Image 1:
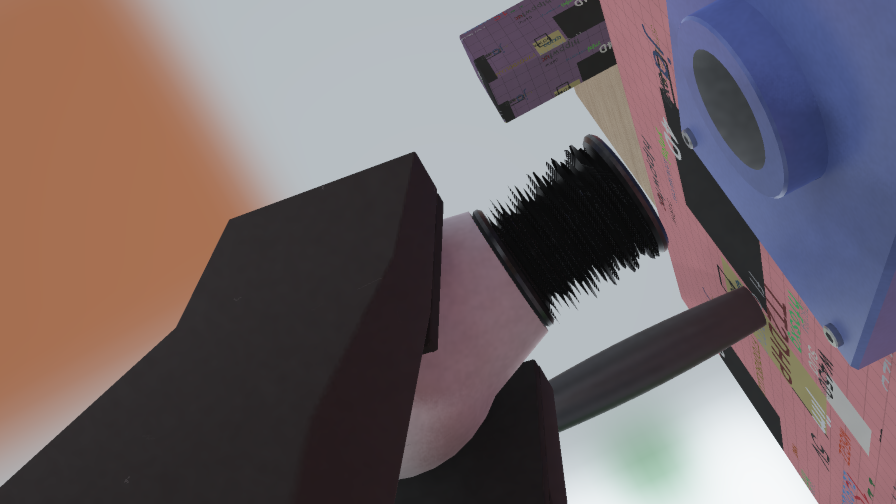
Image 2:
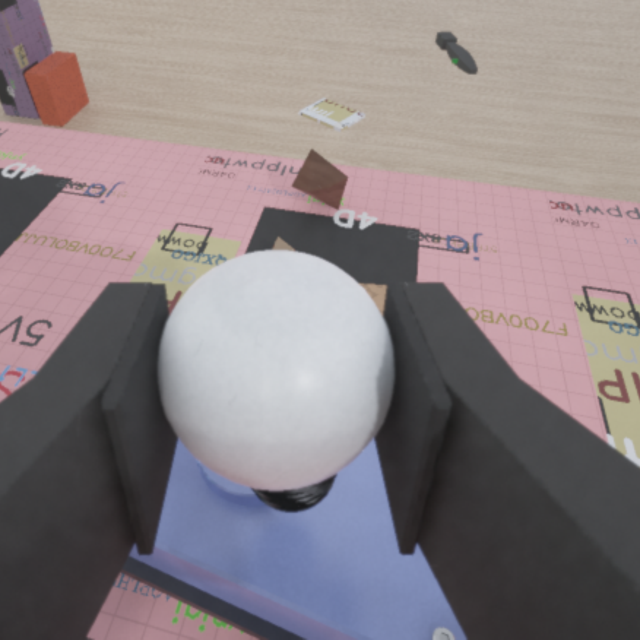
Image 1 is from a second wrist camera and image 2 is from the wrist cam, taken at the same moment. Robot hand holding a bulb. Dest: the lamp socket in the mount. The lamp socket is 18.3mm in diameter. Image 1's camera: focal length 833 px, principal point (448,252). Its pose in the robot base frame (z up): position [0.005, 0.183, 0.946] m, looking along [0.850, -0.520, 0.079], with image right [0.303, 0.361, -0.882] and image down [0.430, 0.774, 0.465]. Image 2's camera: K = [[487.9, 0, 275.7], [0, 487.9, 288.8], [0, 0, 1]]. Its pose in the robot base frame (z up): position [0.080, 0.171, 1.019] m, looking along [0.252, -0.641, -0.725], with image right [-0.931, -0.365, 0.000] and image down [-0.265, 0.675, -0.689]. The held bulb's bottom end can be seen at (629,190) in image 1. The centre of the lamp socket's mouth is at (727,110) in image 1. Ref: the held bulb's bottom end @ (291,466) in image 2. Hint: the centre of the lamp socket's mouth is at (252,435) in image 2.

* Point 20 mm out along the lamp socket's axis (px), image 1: (595,179)
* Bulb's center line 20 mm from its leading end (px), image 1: (487,285)
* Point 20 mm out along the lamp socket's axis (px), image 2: (249,389)
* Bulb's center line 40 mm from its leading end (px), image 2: (273,345)
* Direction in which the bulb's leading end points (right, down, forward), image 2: [0.08, 0.64, 0.77]
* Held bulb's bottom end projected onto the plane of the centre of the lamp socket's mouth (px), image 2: (289,504)
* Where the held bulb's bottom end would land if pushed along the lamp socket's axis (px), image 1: (779,112)
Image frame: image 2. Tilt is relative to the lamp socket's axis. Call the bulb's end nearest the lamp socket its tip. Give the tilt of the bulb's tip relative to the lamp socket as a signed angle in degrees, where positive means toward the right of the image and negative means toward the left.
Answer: +4.7°
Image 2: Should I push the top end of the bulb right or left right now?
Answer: Right
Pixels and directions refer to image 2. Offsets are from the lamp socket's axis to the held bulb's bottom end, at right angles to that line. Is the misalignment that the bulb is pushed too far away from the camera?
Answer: No
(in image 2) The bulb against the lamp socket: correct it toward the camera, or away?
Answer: away
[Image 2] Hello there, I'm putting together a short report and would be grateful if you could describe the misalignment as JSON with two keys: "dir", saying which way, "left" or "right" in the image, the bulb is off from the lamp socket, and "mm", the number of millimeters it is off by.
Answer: {"dir": "right", "mm": 7.8}
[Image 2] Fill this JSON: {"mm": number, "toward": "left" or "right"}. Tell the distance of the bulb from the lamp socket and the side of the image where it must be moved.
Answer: {"mm": 7.8, "toward": "left"}
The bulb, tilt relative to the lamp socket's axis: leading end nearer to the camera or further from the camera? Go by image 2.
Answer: Further
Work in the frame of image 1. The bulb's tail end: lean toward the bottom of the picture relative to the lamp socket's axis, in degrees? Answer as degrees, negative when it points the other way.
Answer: 6.0
